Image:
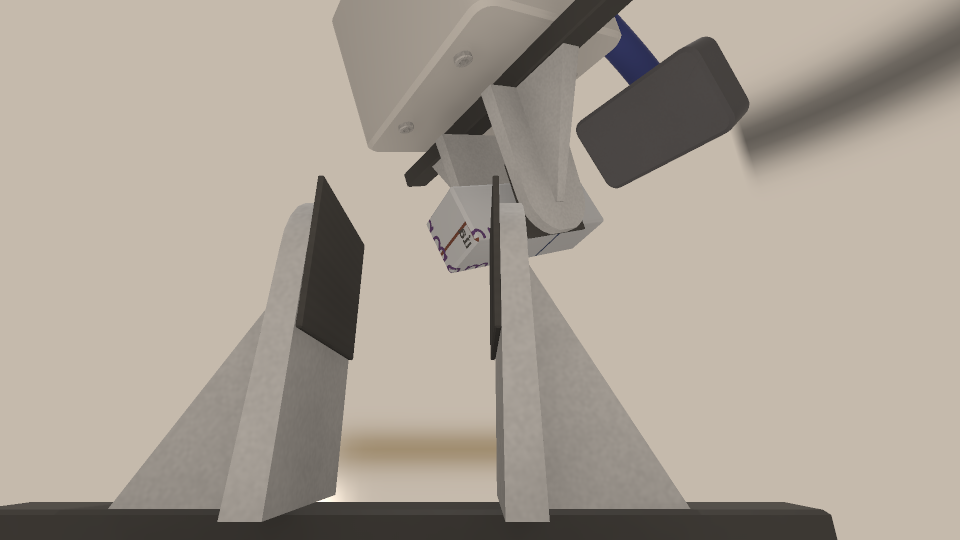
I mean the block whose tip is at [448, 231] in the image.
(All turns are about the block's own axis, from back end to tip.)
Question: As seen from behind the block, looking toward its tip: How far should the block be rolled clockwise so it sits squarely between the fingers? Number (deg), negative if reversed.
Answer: -14.8

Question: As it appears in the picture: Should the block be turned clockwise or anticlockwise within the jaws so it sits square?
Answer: clockwise

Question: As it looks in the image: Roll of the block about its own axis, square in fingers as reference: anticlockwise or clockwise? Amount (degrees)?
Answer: anticlockwise, 14.8°
